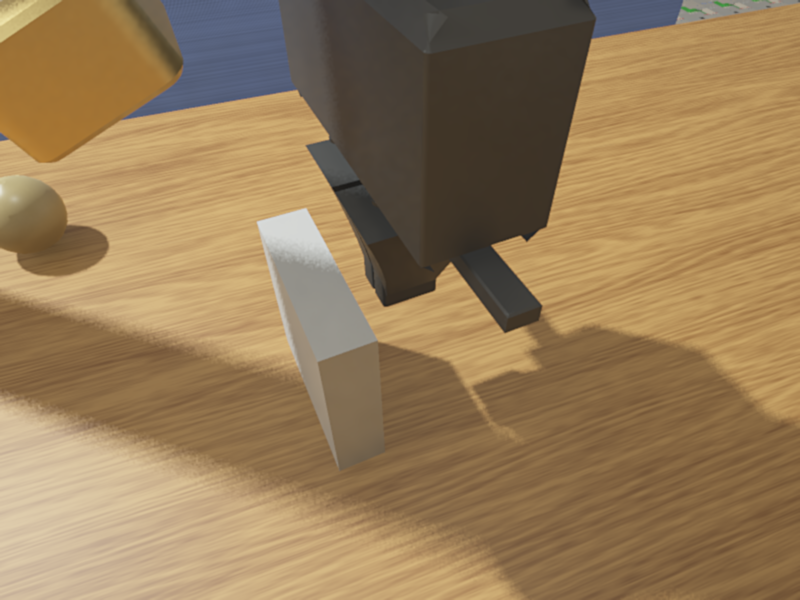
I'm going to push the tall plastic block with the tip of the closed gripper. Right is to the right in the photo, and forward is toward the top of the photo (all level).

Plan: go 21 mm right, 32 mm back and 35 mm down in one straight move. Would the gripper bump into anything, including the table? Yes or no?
No
